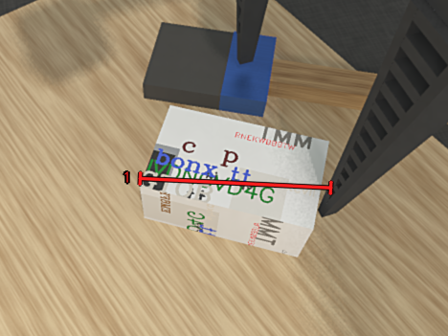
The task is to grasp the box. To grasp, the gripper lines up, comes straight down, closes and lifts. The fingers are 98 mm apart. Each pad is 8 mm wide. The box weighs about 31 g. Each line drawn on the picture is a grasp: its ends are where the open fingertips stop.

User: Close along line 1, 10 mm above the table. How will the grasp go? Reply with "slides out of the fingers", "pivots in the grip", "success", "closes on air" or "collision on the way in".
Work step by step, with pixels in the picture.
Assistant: Open fingertips: (140, 178) and (330, 187)
Way in: clear.
The fingers overlap it by 22 mm from their tips.
Width at the pads: 84 mm
Once gripped, the pads press on it about 10° from head-on.
Weight: about 31 g
Center of mass: (233, 180), 2 mm horizontally from the middle of where it's gripped
The pads can hold that.
Answer: success
